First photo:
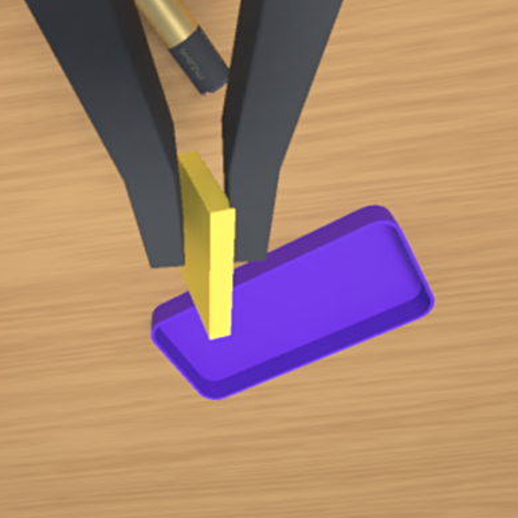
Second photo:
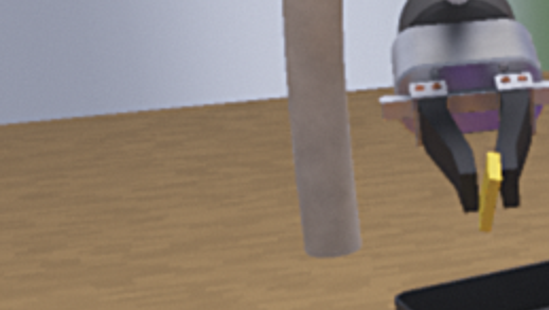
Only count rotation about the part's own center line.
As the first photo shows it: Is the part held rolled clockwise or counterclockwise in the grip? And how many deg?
counterclockwise, 15 degrees
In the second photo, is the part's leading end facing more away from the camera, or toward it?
toward
